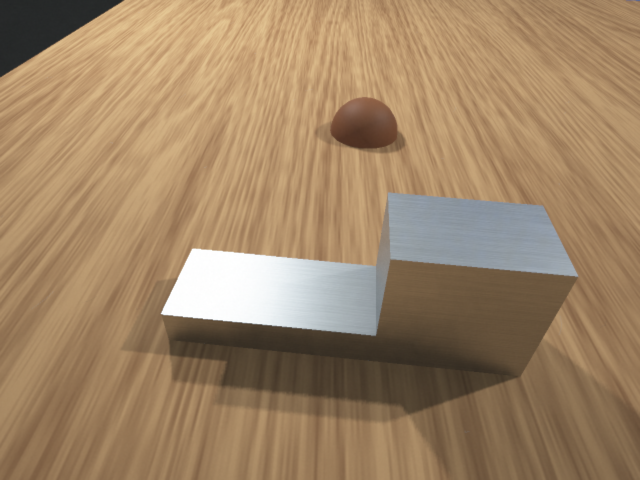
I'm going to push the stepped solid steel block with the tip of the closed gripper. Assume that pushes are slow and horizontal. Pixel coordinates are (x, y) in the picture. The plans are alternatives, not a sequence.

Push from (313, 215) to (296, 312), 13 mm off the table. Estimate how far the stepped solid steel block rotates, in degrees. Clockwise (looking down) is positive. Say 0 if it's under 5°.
-29

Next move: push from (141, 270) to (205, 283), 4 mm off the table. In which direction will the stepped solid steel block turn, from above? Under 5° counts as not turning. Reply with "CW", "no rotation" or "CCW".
no rotation

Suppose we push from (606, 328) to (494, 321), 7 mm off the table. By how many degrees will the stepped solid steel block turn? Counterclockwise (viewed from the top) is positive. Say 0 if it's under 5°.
0
